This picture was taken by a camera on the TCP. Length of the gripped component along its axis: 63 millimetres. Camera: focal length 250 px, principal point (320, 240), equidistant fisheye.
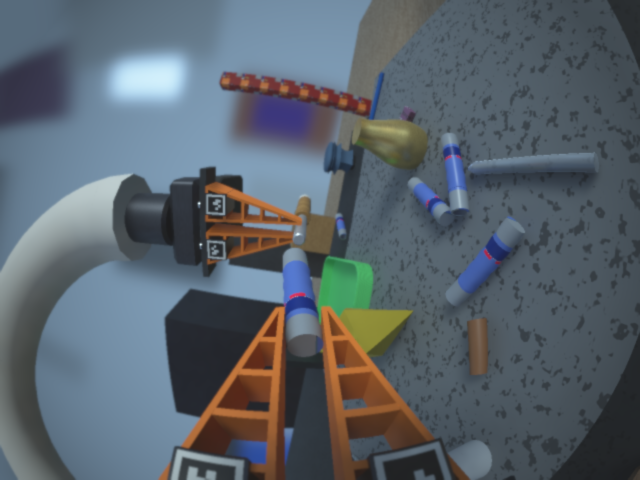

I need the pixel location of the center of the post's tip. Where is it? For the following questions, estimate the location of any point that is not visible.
(299, 239)
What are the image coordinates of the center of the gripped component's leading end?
(294, 258)
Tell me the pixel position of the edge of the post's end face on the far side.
(298, 244)
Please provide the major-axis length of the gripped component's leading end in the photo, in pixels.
24
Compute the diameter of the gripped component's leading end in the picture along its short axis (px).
20
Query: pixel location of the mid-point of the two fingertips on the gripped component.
(303, 316)
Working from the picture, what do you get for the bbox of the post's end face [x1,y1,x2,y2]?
[293, 235, 304, 244]
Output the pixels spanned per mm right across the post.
1.4
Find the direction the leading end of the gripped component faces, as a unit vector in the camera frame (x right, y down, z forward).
[-0.14, -0.43, 0.89]
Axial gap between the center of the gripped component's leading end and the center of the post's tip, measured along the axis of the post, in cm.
3.91 cm
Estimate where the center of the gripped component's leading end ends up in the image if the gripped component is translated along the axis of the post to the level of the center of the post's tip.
(298, 235)
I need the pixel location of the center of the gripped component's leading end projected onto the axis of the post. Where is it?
(295, 263)
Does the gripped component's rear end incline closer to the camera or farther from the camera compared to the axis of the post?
Farther
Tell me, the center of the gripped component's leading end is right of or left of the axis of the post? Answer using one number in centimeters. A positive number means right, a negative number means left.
-0.10
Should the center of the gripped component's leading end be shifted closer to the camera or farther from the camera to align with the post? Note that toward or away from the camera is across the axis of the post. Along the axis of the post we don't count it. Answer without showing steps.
Farther
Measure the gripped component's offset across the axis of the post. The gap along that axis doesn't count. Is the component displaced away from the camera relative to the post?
No
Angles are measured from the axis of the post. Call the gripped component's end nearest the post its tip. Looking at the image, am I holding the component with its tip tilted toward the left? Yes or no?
Yes
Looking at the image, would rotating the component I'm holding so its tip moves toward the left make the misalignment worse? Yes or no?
Yes
